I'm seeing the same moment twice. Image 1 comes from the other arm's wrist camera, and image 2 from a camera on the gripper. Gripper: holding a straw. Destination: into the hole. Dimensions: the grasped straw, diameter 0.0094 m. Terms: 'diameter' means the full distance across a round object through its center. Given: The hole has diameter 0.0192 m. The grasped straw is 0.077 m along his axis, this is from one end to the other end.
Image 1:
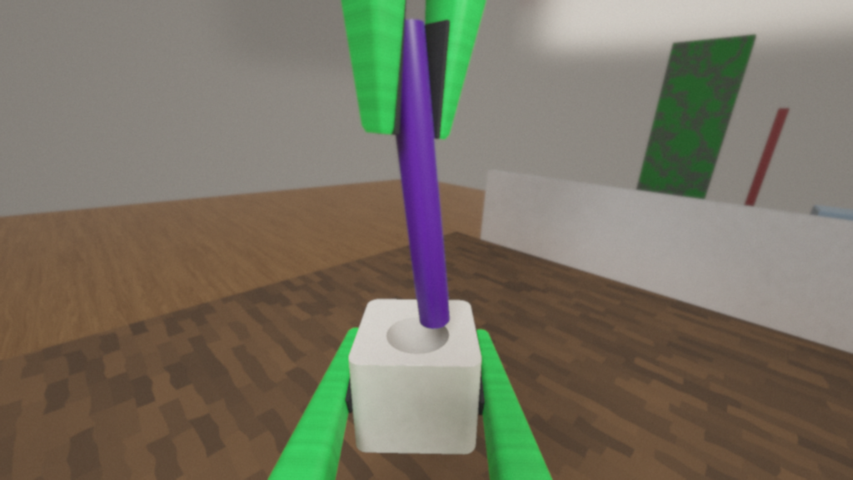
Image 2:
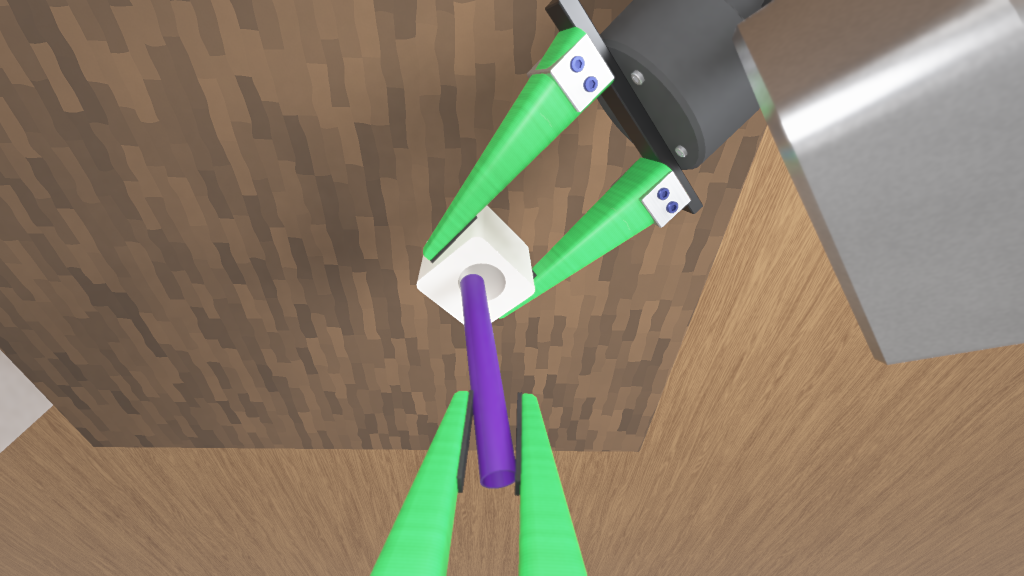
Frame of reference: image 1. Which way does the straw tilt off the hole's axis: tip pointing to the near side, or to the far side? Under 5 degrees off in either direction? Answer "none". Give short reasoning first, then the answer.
If it were straight, the straw would be seen about 58° from end-on
It's seen about 55° from end-on
Its back end leans 58 - 55 = 3° to the near side, so its tip points to the far side
=> none
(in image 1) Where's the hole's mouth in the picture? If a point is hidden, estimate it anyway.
[417, 333]
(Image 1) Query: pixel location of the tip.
[434, 319]
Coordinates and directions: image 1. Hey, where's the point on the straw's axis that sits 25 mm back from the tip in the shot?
[426, 243]
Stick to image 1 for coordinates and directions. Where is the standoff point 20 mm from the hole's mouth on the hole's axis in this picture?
[417, 274]
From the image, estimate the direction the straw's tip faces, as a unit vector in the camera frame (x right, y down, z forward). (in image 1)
[0.10, 0.92, 0.37]
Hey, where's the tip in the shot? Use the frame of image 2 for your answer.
[472, 283]
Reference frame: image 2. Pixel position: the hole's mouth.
[482, 283]
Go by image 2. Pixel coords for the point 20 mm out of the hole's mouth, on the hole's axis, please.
[481, 315]
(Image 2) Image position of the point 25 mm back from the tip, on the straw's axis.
[478, 329]
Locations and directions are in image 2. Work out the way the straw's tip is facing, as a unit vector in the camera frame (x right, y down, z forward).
[-0.16, -0.63, 0.76]
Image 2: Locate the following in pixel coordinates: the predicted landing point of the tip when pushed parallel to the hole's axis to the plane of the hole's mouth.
[472, 276]
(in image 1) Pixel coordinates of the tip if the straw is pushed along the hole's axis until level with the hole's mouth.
[434, 333]
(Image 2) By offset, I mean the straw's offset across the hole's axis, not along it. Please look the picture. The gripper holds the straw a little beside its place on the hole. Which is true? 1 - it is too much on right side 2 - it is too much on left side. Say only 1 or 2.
2
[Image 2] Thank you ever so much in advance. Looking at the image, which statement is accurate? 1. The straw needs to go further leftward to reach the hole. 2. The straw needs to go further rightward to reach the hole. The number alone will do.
2
